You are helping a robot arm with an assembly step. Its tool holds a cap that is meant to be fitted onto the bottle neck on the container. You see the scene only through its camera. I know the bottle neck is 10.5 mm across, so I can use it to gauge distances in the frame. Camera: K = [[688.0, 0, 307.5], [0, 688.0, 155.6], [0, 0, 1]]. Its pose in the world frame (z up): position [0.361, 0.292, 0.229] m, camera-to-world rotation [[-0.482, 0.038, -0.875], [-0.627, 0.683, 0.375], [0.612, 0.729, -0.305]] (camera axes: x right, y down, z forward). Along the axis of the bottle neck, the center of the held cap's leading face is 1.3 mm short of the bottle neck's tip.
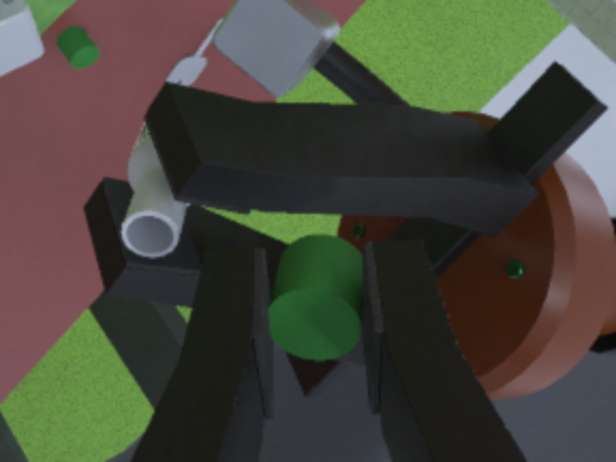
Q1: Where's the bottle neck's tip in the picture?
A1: (150, 235)

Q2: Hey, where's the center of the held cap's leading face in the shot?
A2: (323, 267)

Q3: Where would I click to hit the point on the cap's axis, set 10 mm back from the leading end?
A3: (316, 304)

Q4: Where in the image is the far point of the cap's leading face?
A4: (317, 299)

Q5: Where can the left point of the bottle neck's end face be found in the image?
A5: (121, 232)

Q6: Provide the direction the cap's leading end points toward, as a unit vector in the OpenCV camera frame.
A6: [0.13, -0.50, 0.85]

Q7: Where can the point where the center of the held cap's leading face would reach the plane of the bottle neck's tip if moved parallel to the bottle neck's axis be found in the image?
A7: (323, 263)

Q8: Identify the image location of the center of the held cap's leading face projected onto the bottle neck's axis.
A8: (148, 239)

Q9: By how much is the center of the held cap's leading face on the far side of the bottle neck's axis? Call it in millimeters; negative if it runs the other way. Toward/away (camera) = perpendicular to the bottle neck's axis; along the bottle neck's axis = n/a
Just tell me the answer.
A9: +2.6

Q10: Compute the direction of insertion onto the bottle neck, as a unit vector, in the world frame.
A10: [-0.77, 0.00, -0.64]

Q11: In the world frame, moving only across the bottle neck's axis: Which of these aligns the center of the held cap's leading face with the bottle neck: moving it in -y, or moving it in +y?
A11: +y

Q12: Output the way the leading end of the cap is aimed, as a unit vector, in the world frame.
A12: [-0.83, -0.10, -0.55]

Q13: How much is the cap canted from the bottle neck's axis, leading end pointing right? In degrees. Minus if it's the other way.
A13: +9

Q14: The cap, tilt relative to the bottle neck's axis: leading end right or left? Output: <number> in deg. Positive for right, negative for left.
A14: +9

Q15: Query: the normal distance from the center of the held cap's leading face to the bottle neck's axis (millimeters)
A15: 32.6
